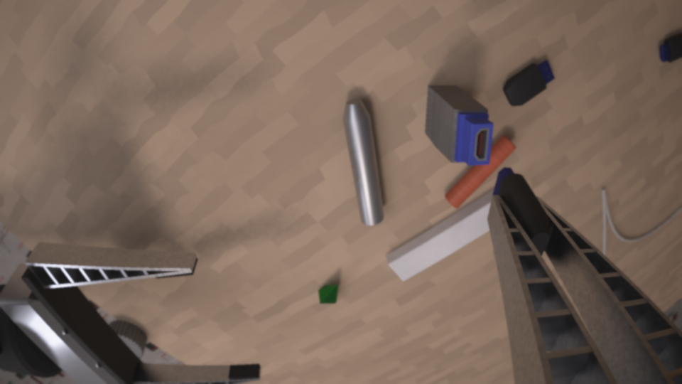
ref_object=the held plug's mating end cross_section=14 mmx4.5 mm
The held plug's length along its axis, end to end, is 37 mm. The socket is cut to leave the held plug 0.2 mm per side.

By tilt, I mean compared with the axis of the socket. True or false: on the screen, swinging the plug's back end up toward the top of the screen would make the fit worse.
False
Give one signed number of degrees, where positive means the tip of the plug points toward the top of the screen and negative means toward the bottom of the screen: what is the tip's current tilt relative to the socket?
9.3
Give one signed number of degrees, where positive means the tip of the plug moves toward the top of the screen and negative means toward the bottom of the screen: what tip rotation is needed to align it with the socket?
-9.3
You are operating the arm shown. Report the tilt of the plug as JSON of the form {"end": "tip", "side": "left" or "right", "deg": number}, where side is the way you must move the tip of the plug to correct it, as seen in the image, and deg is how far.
{"end": "tip", "side": "left", "deg": 7.3}
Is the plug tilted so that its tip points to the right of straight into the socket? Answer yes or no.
yes
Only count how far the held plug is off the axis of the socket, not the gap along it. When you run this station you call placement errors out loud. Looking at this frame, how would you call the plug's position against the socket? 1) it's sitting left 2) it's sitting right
1
